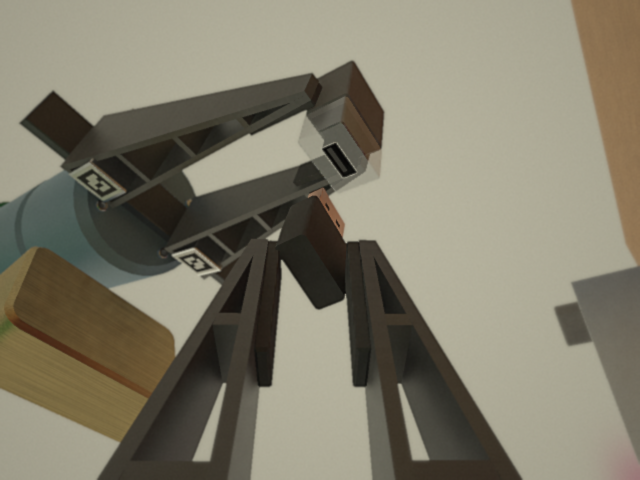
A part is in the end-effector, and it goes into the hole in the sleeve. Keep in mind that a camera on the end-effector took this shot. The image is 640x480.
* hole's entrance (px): (339, 160)
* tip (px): (327, 209)
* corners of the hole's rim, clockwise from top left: (321, 148), (335, 142), (357, 172), (343, 178)
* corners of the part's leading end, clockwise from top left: (308, 194), (323, 186), (345, 224), (331, 231)
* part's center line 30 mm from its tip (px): (311, 270)
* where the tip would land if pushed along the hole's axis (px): (336, 156)
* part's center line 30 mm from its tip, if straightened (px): (310, 305)

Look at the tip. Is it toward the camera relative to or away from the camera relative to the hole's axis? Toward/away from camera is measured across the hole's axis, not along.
toward

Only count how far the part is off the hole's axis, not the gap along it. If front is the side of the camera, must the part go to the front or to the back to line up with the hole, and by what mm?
To the back, 1 mm.

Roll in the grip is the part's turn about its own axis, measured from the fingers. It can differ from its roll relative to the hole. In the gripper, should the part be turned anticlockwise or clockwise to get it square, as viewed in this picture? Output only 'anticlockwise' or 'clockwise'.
clockwise

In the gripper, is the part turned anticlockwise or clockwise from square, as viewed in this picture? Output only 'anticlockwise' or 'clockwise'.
anticlockwise

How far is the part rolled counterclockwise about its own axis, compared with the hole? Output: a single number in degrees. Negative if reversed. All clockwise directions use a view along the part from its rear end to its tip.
0

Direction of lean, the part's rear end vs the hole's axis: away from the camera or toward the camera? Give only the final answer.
toward

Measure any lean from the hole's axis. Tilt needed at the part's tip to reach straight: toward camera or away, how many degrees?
Toward, 20°
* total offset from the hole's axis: 2 mm
